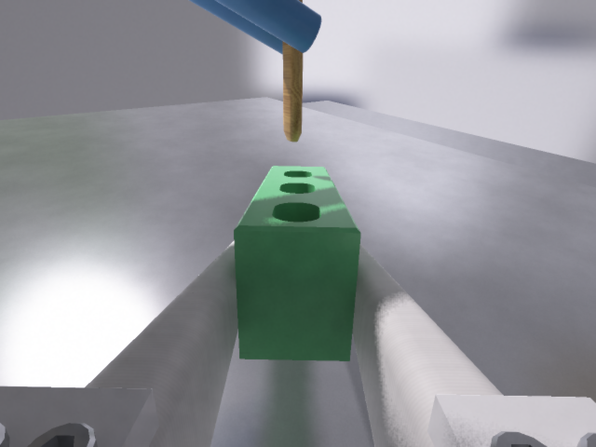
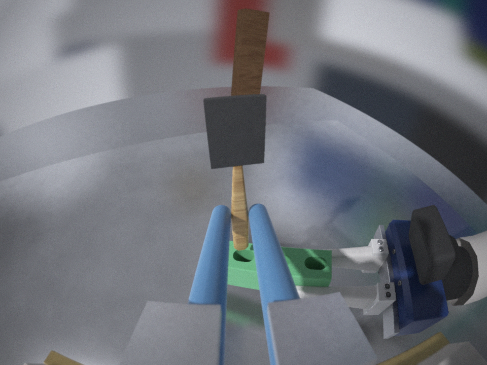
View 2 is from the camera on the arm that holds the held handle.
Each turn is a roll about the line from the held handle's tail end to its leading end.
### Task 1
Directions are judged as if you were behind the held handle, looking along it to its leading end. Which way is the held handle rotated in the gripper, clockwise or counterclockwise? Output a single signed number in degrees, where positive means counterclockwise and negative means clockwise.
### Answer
7

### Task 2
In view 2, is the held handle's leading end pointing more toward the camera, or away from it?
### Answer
away
